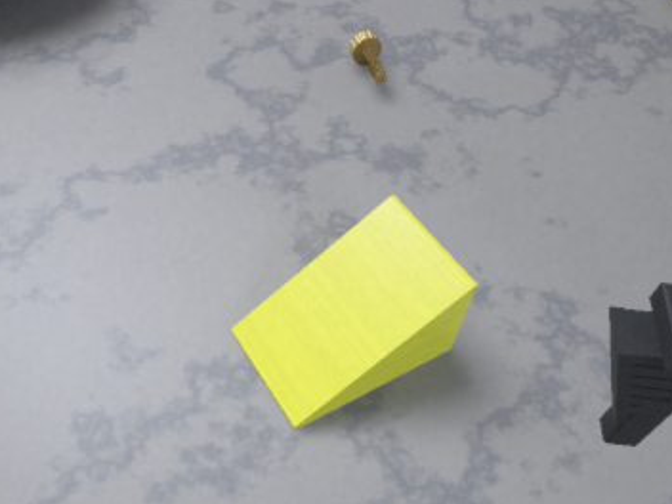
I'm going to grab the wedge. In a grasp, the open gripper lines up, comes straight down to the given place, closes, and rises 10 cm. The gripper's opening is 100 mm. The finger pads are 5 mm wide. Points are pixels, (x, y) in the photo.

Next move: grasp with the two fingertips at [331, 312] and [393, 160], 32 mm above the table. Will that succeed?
No.
